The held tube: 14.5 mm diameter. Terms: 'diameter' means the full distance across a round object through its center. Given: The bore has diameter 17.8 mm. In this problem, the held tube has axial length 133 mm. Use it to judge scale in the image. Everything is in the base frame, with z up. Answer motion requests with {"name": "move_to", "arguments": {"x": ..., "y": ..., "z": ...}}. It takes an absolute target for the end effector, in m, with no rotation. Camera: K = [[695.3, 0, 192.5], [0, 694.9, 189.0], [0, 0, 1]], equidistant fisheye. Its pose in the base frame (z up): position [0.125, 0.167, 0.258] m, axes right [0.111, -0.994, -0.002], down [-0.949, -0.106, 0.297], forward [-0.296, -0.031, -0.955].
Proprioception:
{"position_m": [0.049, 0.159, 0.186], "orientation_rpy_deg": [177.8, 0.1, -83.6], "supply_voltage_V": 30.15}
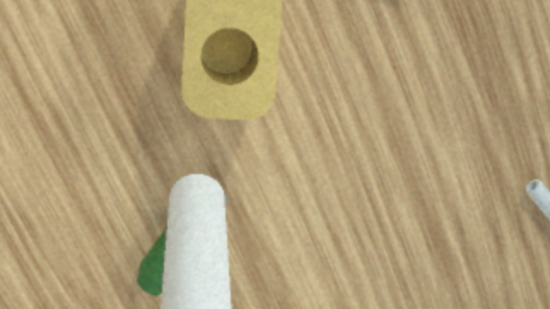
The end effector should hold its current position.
{"name": "move_to", "arguments": {"x": 0.049, "y": 0.159, "z": 0.186}}
